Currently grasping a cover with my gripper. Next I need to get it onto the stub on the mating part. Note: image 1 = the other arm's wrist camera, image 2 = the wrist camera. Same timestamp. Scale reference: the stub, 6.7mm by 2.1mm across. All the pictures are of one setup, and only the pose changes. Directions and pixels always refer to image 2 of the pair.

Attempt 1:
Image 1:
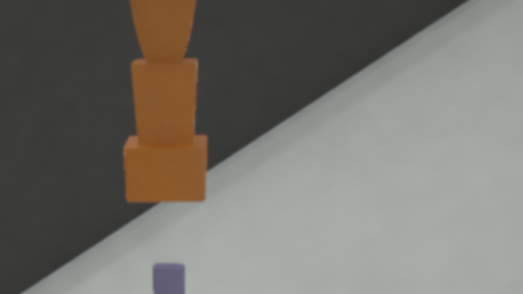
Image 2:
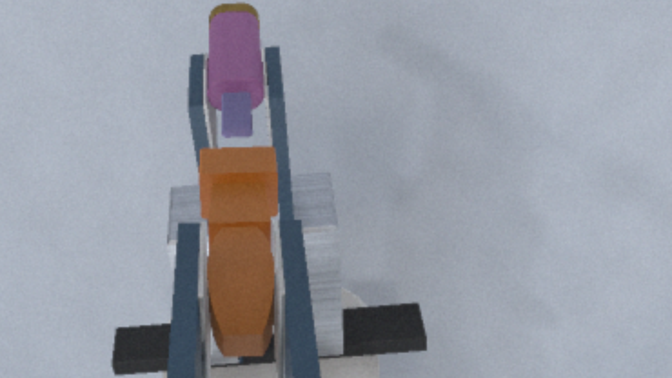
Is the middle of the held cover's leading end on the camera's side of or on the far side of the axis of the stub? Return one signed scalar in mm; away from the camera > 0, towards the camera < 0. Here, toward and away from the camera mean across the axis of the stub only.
0
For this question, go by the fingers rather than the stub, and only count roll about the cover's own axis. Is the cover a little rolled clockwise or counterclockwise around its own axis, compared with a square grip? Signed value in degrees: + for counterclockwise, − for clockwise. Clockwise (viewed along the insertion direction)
0.0
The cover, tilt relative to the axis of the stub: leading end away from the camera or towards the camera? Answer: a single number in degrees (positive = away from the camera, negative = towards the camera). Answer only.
0.0
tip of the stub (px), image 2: [237, 134]
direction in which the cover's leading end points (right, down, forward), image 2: [0.00, -0.60, 0.80]
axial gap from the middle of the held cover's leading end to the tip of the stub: 14 mm

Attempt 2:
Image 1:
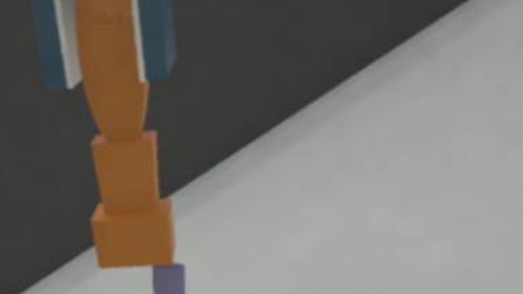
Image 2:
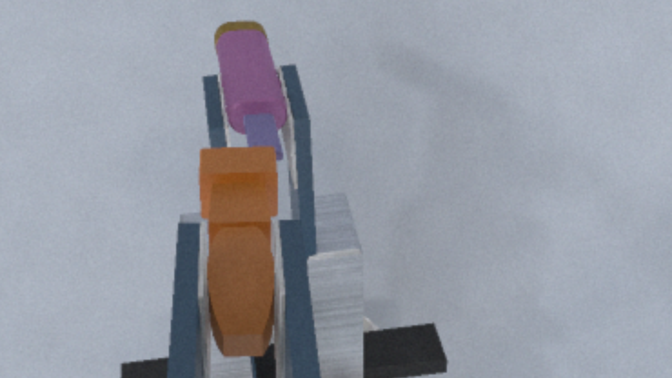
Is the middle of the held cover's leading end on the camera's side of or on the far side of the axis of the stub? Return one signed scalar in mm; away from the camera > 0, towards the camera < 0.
0
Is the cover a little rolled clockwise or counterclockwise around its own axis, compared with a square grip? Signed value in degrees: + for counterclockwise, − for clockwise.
0.0
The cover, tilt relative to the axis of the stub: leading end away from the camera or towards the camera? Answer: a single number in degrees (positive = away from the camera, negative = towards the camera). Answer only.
-0.3
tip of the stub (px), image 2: [267, 158]
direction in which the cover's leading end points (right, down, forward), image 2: [0.00, -0.60, 0.80]
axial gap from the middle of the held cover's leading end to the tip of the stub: 2 mm

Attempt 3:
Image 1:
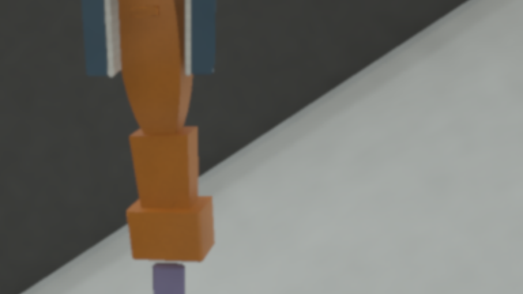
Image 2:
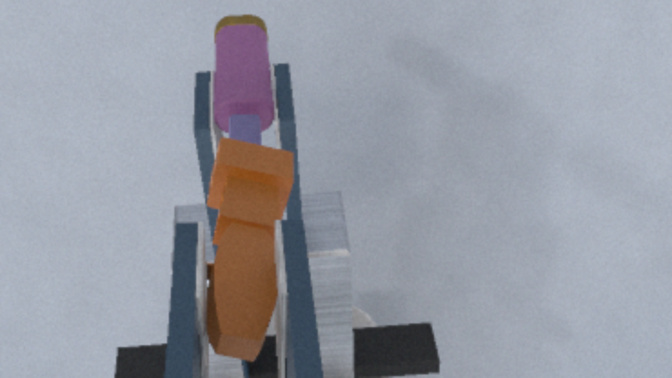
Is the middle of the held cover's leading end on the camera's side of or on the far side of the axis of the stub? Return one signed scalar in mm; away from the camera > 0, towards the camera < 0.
-1
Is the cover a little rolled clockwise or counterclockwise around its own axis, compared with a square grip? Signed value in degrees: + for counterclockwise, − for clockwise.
-13.8
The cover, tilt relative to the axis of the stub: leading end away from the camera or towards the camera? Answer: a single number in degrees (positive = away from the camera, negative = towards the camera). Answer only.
-0.2
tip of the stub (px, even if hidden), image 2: [246, 161]
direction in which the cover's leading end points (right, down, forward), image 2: [0.06, -0.62, 0.78]
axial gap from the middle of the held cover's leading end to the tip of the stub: 2 mm

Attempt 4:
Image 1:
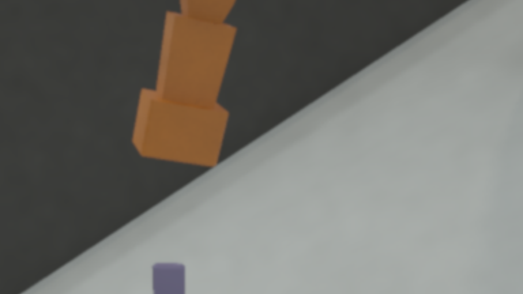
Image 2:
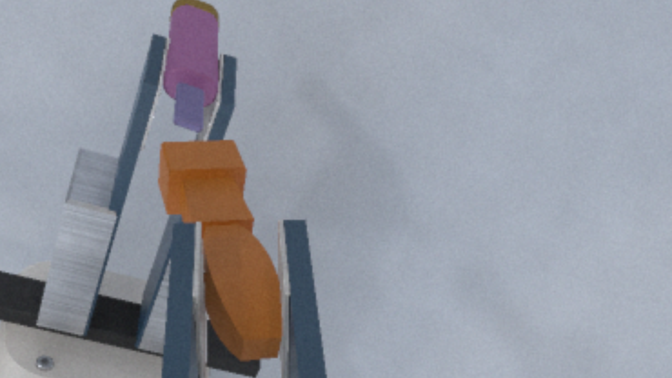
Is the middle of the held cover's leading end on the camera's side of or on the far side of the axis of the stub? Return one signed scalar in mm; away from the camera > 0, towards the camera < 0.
-3
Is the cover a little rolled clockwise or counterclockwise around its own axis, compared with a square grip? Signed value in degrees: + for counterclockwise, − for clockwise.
-7.8
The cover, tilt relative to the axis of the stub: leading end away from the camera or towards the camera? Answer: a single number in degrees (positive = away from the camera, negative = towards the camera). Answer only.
-2.6
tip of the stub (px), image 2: [188, 125]
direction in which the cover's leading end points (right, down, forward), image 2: [-0.22, -0.63, 0.74]
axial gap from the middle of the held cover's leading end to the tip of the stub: 21 mm

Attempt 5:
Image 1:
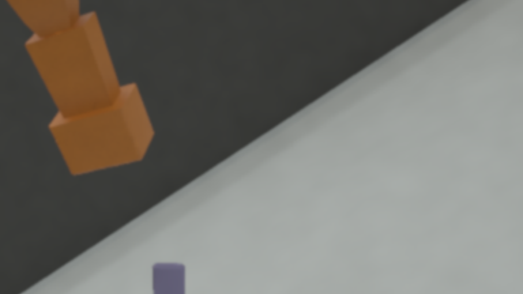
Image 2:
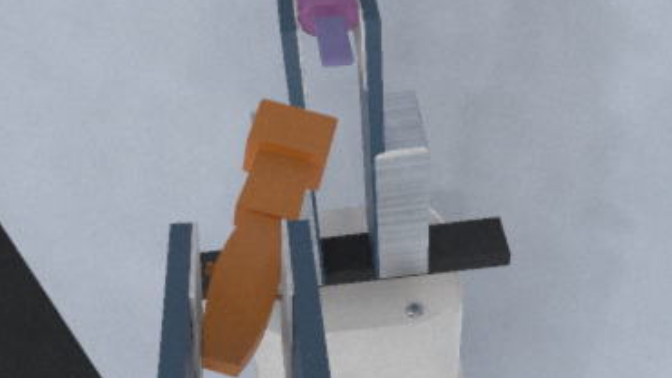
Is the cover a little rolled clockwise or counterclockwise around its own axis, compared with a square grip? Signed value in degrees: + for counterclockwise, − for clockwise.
-6.4
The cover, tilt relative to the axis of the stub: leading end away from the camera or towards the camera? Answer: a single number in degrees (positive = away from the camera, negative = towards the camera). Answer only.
-10.1
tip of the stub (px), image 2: [337, 62]
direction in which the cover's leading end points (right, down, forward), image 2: [0.27, -0.81, 0.52]
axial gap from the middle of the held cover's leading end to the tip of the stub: 22 mm
